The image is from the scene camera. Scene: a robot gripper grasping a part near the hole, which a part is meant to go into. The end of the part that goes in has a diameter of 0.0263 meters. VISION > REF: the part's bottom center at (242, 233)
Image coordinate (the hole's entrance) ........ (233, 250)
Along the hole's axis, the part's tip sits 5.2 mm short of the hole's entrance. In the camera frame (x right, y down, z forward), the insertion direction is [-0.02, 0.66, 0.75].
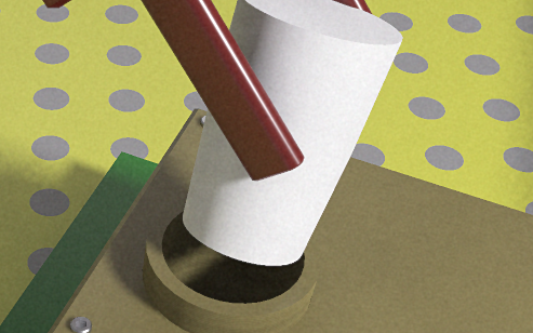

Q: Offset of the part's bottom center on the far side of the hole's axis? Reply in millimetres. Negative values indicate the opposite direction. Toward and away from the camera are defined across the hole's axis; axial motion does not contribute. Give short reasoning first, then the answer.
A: Bottom at (242, 233), hole at (233, 250)
Gap along the axis ≈ 5.2 mm
Pushed straight in, it lands at (238, 252)
Its miss has a component of 1.3 px toward the camera
Scale that way ≈ 3.71 px/mm
Offset = 1.3 / 3.71 = 0.4 mm
Final answer: -0.4
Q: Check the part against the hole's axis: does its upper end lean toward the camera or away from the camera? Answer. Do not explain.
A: away
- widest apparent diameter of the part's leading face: 125 px
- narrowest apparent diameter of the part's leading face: 50 px
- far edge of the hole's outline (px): (243, 203)
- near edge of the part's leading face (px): (239, 259)
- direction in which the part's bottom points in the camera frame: [-0.22, 0.83, 0.51]
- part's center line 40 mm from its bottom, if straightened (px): (282, 53)
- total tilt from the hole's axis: 21°
